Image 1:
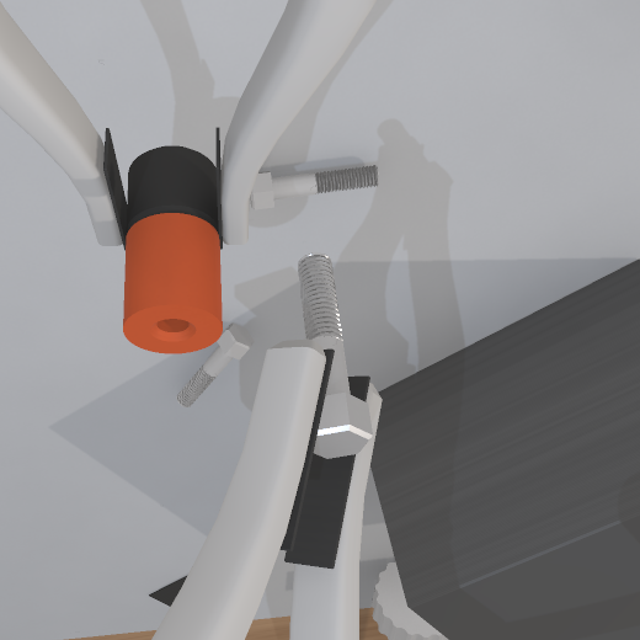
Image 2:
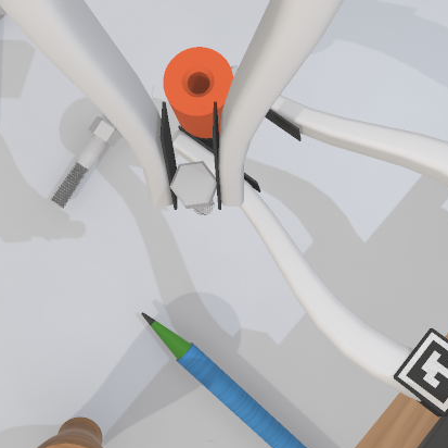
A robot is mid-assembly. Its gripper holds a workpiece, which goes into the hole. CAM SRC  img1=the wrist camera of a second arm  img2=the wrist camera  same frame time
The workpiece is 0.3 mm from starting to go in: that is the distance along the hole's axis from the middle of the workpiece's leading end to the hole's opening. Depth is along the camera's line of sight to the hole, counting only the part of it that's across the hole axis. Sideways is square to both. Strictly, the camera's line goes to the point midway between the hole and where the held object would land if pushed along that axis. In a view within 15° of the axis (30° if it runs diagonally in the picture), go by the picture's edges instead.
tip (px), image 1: (314, 262)
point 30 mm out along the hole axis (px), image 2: (181, 34)
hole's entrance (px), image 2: (198, 81)
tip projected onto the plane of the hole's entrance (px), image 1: (314, 261)
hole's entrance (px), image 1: (173, 330)

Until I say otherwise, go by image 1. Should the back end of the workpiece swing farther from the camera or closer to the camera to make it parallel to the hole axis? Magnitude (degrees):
farther, 5 deg
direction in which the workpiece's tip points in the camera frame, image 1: [-0.05, -0.83, 0.56]
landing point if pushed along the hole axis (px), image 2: (203, 205)
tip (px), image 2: (203, 204)
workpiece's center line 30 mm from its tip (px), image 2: (195, 186)
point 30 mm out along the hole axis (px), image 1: (173, 478)
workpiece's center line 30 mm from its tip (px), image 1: (334, 416)

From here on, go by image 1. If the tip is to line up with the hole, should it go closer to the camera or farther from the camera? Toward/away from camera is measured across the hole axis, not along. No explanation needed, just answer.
farther

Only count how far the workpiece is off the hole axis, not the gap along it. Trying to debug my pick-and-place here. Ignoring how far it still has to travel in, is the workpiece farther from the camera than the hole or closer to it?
Closer

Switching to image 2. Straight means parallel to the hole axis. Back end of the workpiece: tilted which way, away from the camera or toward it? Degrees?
Toward the camera, 5°

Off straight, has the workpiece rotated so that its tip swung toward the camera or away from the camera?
Away from the camera

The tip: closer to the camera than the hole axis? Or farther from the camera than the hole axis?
closer

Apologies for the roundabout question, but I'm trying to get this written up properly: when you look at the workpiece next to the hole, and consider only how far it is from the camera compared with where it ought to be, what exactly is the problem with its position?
It's too close to the camera
